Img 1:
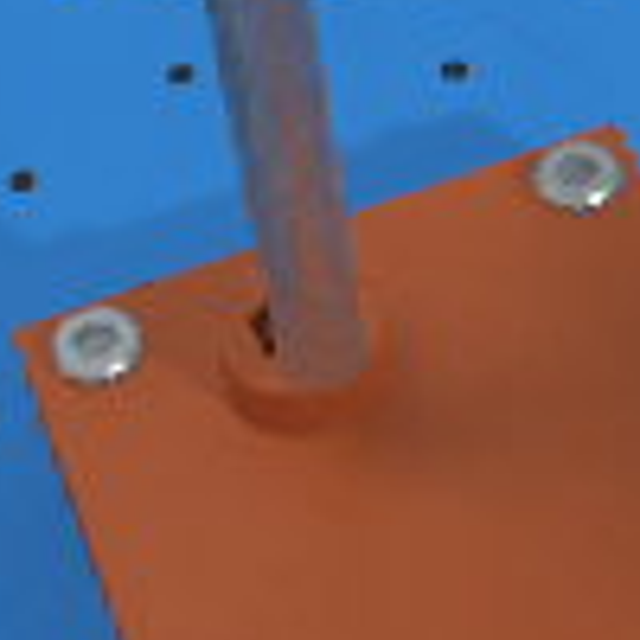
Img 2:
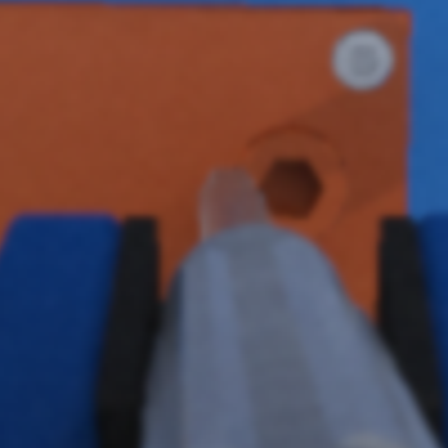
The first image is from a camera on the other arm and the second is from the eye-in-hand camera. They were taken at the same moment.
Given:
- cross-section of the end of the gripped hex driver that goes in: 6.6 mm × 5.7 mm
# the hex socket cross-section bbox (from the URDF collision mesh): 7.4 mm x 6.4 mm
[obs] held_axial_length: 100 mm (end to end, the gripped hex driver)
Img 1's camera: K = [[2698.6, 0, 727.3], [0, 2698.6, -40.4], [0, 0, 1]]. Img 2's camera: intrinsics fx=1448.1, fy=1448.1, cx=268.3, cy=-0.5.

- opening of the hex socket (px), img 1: (297, 322)
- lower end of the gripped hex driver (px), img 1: (323, 362)
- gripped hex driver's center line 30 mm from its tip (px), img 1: (269, 63)
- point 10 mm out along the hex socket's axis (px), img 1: (283, 238)
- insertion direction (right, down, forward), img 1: [-0.01, 0.70, 0.71]
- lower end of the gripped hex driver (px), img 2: (229, 193)
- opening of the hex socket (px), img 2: (291, 189)
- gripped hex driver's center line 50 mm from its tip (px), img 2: (255, 316)
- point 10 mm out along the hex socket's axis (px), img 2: (292, 206)
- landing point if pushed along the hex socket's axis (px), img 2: (229, 188)
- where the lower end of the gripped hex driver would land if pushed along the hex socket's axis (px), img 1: (328, 388)
